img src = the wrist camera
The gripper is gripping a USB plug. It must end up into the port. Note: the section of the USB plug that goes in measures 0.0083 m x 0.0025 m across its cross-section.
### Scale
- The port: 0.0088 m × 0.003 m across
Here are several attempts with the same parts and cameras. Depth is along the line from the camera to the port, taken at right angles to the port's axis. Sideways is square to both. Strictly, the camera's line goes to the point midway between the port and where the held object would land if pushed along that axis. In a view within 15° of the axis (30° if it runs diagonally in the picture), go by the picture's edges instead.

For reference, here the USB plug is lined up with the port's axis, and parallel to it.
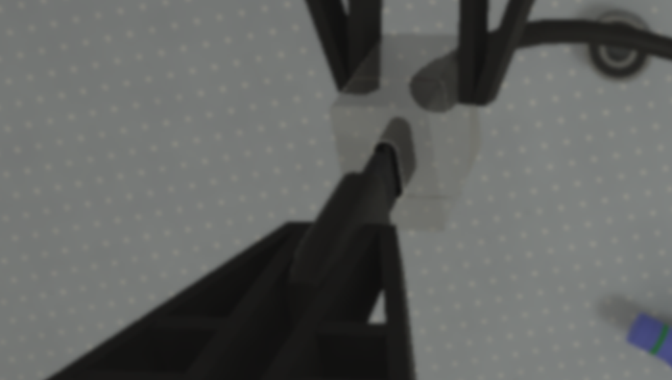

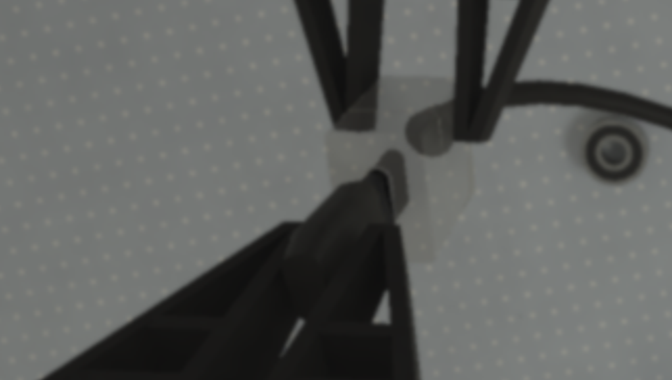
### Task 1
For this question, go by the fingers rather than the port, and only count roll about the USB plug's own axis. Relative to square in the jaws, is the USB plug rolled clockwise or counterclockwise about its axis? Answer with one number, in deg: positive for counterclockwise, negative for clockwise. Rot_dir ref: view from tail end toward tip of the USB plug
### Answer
+11
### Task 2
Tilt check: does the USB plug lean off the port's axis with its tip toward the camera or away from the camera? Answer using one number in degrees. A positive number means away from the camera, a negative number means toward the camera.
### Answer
+6
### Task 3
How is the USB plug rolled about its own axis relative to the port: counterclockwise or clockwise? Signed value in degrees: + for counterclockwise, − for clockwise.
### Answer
+10
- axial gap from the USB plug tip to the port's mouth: 0.9 mm

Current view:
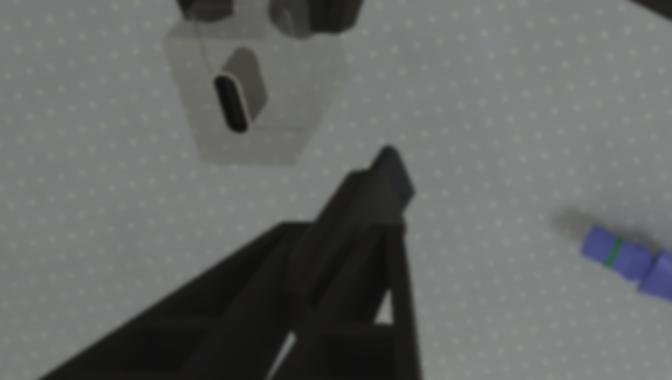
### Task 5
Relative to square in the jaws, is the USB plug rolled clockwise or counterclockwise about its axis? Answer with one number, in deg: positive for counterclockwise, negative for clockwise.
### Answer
+11
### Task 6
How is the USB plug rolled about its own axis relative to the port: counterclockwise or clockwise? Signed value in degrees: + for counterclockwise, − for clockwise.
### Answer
+11
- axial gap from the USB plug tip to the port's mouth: 1.3 mm

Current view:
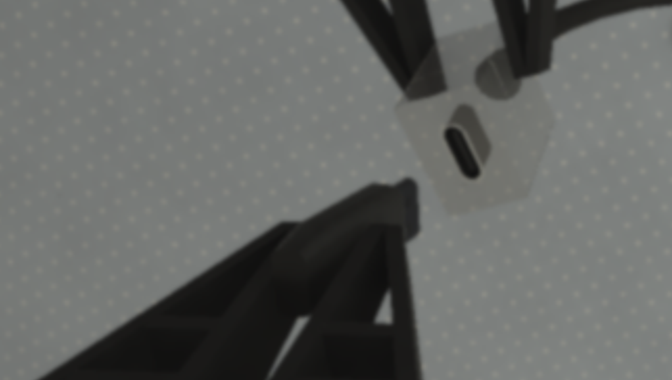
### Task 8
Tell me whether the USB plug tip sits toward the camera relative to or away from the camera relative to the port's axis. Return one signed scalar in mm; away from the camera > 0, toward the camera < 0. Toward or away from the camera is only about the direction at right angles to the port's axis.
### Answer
+2.6
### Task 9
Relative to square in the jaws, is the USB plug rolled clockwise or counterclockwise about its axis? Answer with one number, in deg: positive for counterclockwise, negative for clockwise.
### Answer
-1
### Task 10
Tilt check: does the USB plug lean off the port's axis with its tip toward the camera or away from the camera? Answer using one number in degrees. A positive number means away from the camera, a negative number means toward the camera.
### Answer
+8
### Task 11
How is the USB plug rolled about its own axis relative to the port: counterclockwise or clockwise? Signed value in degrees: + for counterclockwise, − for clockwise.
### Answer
-18
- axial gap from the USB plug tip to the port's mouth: 13.4 mm
